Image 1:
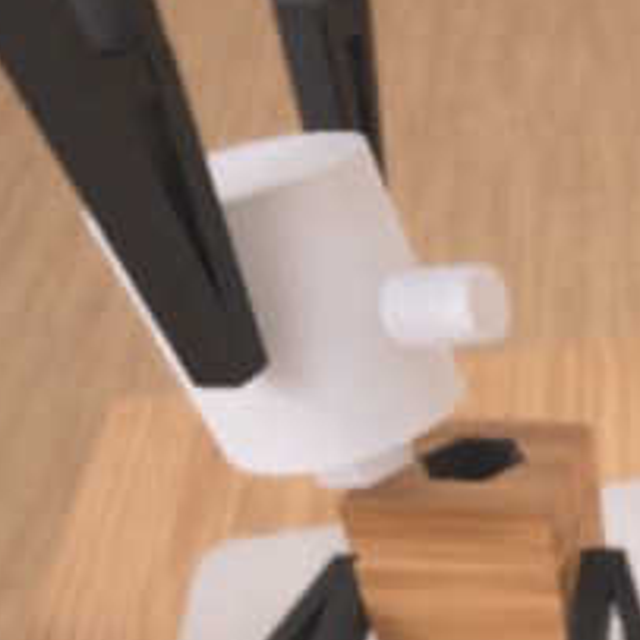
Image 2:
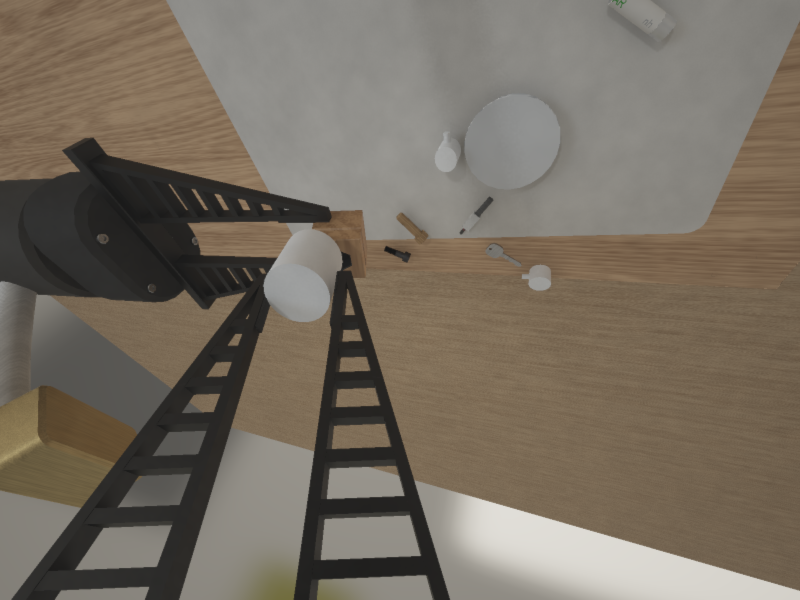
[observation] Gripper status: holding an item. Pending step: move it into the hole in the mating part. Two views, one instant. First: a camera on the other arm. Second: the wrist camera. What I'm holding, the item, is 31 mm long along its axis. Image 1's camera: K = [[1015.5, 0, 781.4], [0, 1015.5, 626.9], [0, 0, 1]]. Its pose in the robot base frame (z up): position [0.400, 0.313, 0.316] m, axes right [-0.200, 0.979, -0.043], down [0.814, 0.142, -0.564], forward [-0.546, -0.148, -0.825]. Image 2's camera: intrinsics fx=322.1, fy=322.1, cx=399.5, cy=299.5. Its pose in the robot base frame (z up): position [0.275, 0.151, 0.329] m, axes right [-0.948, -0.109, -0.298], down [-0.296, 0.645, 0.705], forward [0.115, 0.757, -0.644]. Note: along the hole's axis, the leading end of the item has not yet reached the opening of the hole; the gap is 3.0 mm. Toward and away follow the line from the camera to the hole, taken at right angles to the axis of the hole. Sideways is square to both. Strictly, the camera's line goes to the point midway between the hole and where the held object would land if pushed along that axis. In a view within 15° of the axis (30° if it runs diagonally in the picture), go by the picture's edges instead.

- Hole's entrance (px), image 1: (472, 458)
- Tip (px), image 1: (369, 462)
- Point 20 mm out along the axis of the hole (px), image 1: (440, 291)
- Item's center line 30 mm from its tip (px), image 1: (233, 186)
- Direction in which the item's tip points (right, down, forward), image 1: [0.17, 0.76, 0.63]
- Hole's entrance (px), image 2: (338, 260)
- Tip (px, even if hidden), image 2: (317, 250)
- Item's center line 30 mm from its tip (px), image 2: (298, 292)
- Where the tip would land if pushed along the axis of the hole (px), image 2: (318, 246)
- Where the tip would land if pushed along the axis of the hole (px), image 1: (375, 486)

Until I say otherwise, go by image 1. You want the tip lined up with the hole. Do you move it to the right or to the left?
Right

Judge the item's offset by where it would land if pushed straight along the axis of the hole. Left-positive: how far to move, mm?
-11 mm

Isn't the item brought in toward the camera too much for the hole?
Yes

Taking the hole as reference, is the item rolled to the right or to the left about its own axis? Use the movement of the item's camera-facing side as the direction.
Left

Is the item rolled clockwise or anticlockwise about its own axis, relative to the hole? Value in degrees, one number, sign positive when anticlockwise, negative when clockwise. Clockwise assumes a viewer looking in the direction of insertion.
-10

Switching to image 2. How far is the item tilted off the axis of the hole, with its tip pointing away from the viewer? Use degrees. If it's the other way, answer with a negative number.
+8

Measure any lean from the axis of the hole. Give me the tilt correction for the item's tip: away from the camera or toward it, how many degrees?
Toward the camera, 8°
